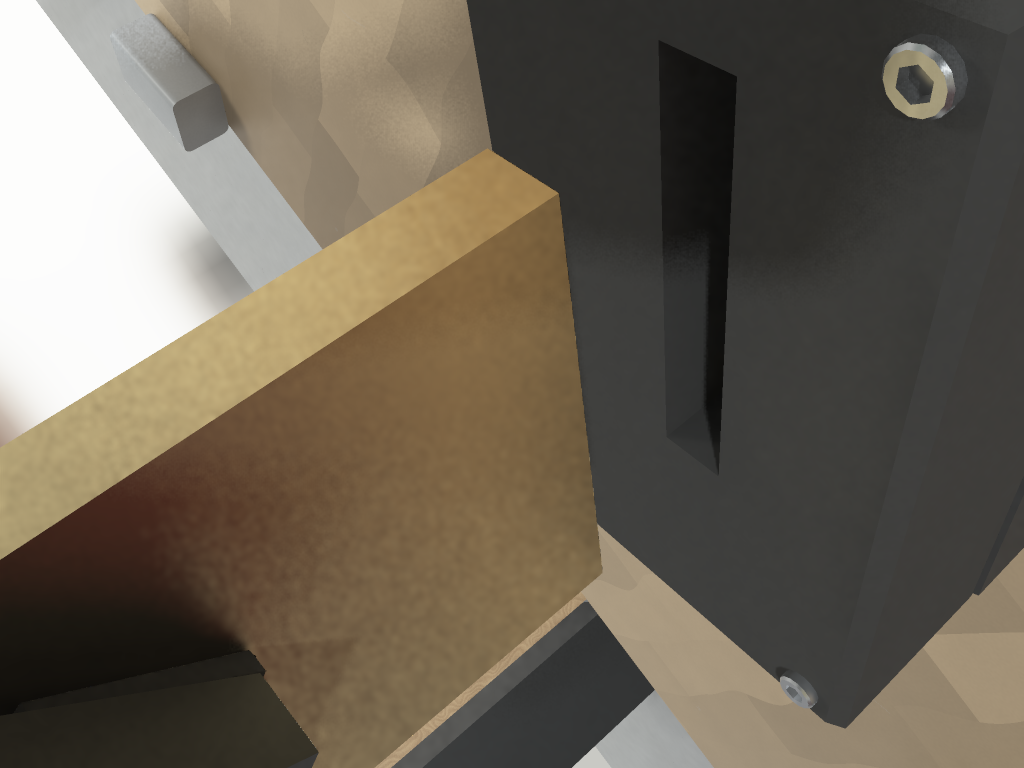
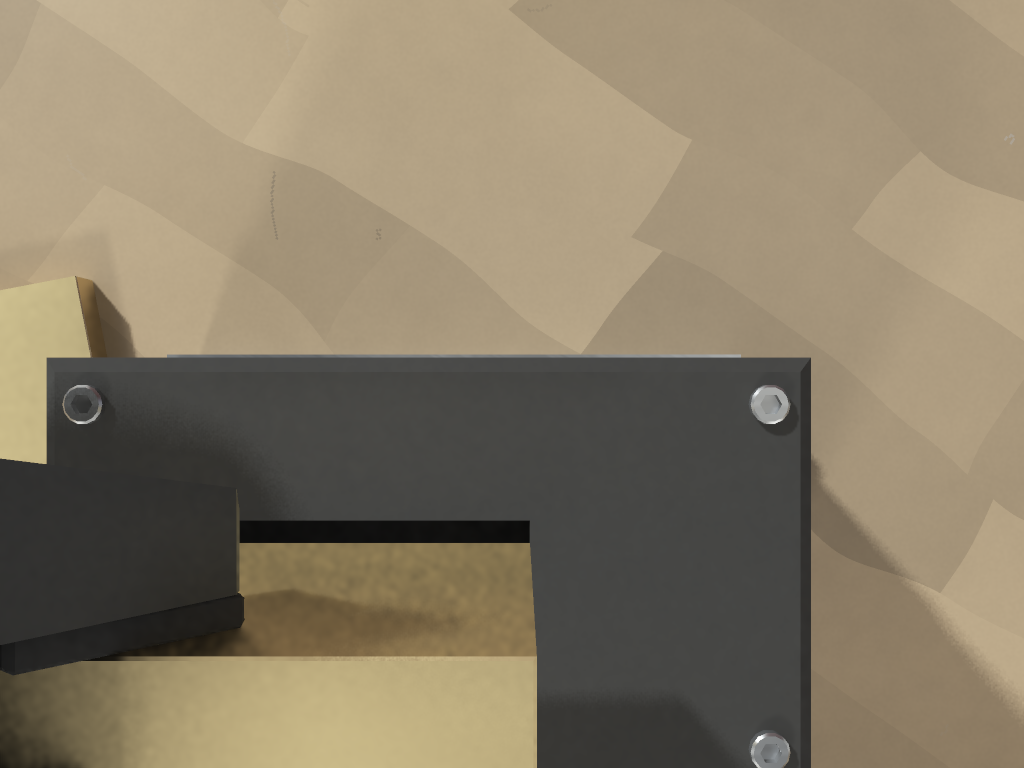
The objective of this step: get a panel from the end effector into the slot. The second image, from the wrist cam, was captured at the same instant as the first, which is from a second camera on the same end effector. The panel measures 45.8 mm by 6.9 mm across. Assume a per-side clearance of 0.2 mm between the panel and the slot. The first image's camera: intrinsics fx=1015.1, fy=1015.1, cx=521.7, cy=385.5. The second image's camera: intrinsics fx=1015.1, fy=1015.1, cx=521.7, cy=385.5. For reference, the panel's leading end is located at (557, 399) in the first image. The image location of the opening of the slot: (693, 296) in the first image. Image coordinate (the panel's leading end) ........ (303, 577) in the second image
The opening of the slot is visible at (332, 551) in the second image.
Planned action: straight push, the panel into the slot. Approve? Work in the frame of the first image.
Yes. It's lined up and straight, so push it straight in.
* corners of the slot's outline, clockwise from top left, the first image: (658, 39), (737, 76), (718, 476), (666, 436)
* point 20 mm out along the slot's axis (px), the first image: (518, 429)
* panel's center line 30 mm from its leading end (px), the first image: (238, 639)
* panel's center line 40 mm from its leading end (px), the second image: (165, 699)
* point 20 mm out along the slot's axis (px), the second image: (294, 585)
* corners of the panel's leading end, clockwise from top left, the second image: (77, 542), (529, 542), (529, 611), (77, 611)
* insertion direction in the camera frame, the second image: [0.00, 0.00, 1.00]
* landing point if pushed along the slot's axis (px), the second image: (332, 551)
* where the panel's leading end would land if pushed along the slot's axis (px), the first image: (693, 296)
